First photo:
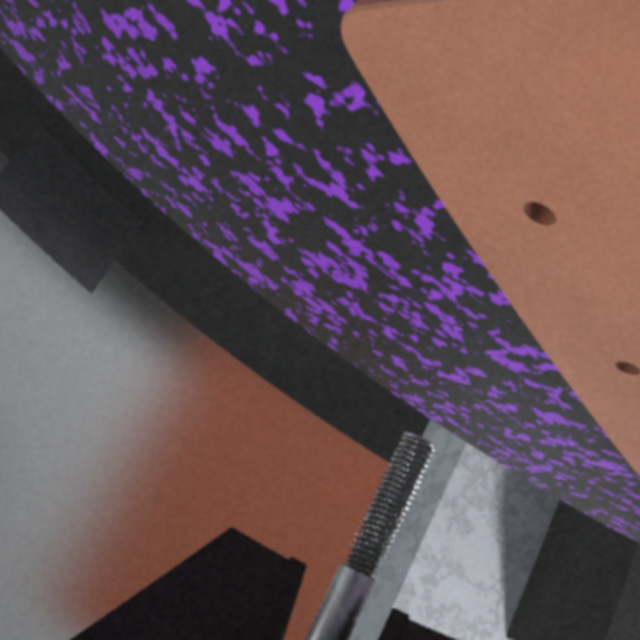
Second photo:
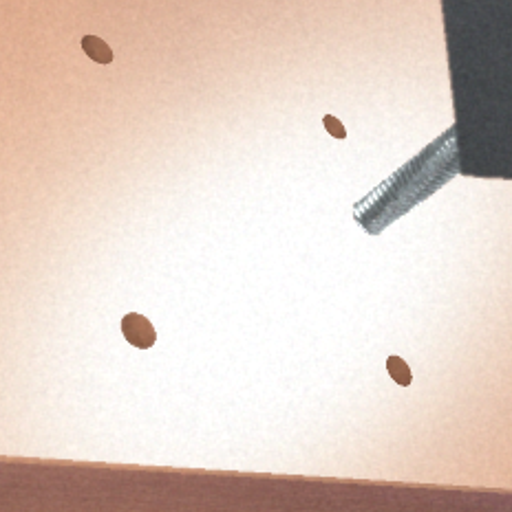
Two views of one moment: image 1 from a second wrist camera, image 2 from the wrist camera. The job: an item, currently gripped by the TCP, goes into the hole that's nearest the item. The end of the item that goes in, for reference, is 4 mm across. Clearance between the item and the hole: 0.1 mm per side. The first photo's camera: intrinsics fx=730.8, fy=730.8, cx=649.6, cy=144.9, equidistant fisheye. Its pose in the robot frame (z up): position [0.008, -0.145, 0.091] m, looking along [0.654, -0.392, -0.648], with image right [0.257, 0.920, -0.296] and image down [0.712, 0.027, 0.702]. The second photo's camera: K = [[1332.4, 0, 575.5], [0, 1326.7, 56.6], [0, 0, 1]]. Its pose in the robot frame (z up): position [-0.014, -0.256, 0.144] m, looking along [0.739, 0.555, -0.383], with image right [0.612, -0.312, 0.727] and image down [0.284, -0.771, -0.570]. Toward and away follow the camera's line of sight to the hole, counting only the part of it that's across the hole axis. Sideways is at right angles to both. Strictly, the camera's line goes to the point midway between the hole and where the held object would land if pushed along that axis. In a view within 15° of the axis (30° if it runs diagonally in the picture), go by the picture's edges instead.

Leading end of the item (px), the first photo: [420, 440]
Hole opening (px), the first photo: [539, 213]
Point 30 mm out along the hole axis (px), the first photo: [426, 444]
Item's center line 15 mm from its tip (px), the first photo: [360, 565]
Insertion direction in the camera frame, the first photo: [0.30, -0.70, 0.65]
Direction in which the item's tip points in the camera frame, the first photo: [0.30, -0.70, 0.65]
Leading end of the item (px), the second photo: [366, 219]
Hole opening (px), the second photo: [138, 330]
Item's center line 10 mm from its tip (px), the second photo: [441, 160]
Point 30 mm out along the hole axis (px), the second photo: [336, 169]
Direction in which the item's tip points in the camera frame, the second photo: [-0.73, 0.57, 0.38]
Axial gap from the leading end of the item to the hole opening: 28.8 mm
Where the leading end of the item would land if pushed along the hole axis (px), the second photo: [175, 368]
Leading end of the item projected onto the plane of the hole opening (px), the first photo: [524, 231]
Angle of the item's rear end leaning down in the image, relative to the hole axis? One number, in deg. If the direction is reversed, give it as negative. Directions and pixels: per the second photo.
0
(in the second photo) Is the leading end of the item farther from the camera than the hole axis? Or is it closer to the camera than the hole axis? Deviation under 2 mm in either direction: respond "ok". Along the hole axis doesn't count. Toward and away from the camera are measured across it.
ok
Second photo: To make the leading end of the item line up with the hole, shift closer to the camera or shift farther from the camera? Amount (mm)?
0.5 mm closer
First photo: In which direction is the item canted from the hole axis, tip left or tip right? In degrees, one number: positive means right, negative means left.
0
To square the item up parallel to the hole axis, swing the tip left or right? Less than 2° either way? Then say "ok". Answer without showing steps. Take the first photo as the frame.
ok
